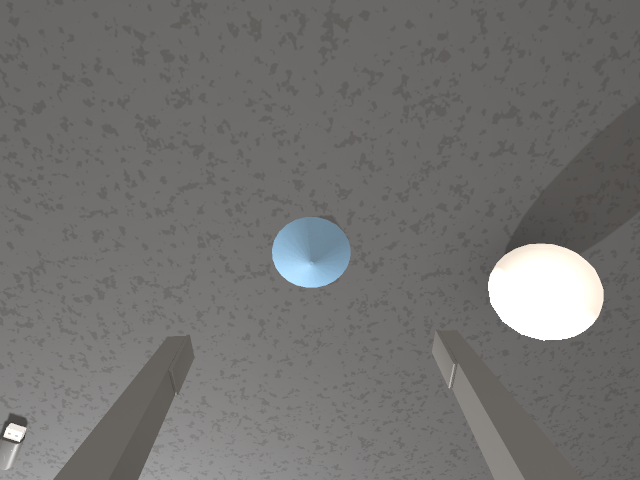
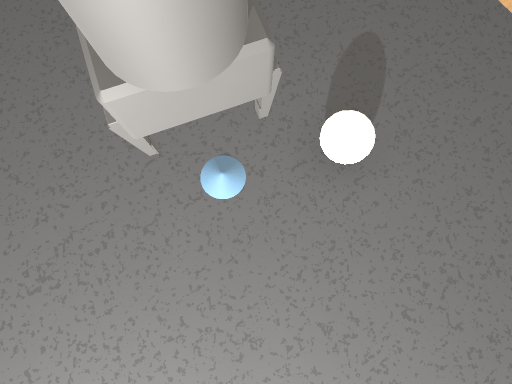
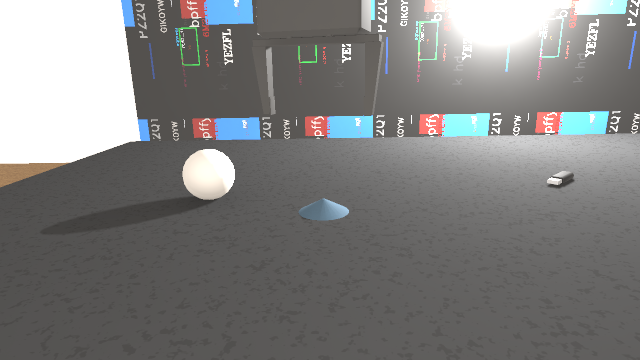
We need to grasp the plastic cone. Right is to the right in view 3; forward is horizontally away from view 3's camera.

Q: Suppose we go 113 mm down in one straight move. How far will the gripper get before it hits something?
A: About 96 mm
